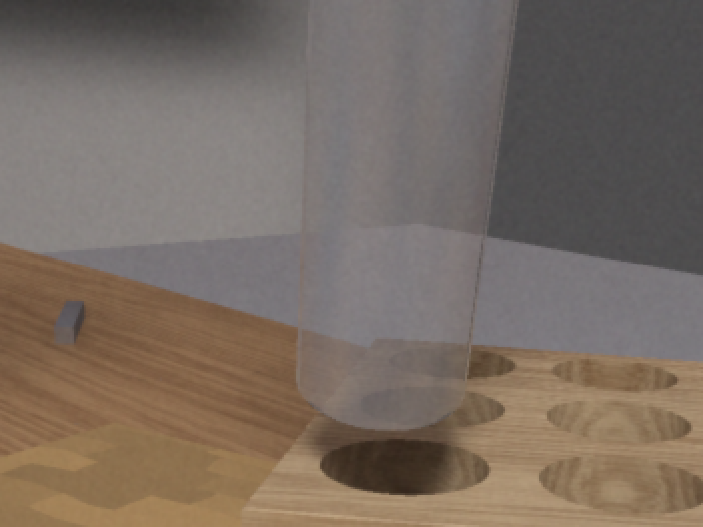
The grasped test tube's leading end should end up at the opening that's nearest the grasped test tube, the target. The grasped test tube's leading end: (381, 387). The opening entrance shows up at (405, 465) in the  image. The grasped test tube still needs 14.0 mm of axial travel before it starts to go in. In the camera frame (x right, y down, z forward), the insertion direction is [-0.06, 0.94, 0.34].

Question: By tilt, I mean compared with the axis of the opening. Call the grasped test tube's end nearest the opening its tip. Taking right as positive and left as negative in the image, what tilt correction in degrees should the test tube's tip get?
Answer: 3.1°

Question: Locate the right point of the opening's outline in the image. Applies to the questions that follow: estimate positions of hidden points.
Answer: (490, 468)

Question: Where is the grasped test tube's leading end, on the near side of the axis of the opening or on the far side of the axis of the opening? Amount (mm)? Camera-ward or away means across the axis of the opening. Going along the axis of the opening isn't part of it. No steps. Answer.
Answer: 0.7 mm to the near side

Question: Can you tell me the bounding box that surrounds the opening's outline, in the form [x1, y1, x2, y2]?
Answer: [319, 439, 490, 495]

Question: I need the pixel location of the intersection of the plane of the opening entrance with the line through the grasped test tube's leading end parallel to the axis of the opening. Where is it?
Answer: (379, 466)

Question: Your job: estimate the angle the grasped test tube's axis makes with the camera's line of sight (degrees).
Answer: 57.6

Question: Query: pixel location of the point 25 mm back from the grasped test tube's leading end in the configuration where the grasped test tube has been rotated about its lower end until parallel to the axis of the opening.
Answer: (384, 237)

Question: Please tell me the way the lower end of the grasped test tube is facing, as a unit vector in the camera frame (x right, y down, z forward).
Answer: [-0.14, 0.80, 0.59]

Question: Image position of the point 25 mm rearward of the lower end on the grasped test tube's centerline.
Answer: (392, 252)

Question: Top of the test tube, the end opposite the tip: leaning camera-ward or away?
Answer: Camera-ward
